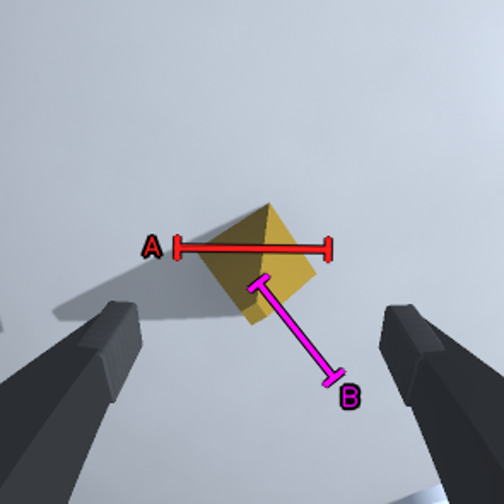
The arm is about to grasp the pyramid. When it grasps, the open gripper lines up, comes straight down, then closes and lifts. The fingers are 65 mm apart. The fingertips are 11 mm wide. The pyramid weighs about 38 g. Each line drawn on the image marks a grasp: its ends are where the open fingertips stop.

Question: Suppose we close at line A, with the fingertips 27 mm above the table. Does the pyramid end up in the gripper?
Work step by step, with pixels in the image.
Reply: Open fingertips: (177, 247) and (328, 249)
Way in: clear.
The fingers overlap it by 15 mm from their tips.
They meet a corner or a slope.
That's too steep for friction to hold.
Answer: No
